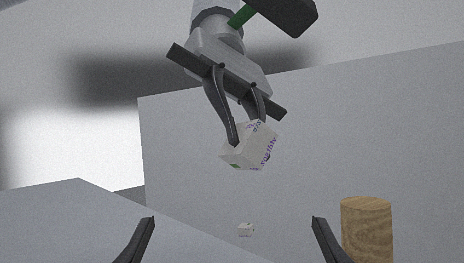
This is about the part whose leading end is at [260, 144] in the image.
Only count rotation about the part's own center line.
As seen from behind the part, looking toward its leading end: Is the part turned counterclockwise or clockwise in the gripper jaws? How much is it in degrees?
counterclockwise, 11°

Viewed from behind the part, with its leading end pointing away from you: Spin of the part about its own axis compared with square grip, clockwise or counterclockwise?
counterclockwise

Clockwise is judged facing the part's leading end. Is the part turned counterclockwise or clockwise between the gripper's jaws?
clockwise
